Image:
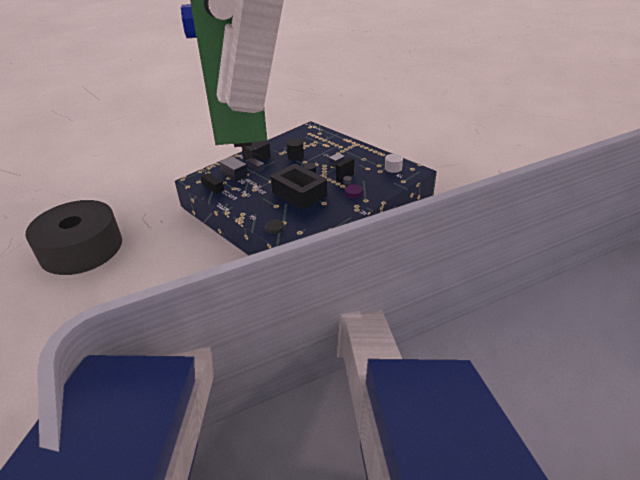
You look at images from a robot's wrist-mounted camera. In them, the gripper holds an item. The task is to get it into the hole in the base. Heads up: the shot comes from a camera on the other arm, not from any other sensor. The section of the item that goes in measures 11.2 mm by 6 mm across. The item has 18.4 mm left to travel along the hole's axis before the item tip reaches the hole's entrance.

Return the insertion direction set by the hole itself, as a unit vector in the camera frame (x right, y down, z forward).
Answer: [0.05, 0.78, 0.62]
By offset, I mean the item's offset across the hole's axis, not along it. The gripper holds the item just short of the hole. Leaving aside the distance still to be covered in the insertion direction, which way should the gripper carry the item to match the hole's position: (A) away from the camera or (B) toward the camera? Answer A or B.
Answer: A
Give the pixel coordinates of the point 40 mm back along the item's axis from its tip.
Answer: (226, 16)
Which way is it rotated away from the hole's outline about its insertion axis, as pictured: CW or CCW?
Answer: CW
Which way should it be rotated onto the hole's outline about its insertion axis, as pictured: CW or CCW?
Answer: CCW
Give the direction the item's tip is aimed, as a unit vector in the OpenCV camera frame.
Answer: [0.04, 0.77, 0.63]
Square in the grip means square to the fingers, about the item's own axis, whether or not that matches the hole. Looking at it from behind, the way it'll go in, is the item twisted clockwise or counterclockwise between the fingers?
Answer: clockwise
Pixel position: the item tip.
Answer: (242, 139)
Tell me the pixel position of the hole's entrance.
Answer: (298, 177)
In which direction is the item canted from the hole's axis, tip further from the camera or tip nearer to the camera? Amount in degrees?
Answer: Further, 1°
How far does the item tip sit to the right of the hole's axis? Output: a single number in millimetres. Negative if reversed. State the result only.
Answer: -18.8
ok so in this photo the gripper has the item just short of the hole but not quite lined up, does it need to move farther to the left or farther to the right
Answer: farther to the right
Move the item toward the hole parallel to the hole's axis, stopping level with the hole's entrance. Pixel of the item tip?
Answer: (249, 185)
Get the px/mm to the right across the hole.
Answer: 2.6
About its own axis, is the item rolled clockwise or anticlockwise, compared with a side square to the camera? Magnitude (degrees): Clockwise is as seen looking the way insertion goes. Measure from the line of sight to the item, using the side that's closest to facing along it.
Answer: Clockwise, 2°
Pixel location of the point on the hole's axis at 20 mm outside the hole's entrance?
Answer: (295, 128)
